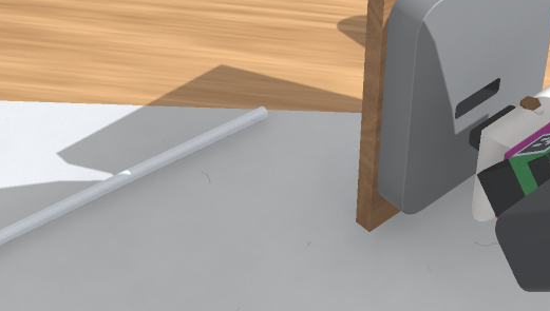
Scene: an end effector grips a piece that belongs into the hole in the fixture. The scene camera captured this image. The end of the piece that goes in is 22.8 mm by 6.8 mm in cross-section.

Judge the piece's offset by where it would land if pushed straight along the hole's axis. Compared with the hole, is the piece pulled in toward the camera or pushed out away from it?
Pushed out

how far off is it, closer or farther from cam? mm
farther, 2.7 mm
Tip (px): [489, 123]
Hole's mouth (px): [477, 98]
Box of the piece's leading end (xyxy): [468, 105, 510, 143]
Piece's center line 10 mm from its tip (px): [511, 138]
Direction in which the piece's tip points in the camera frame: [-0.69, -0.50, 0.52]
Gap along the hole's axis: 8.2 mm
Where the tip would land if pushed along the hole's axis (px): [472, 112]
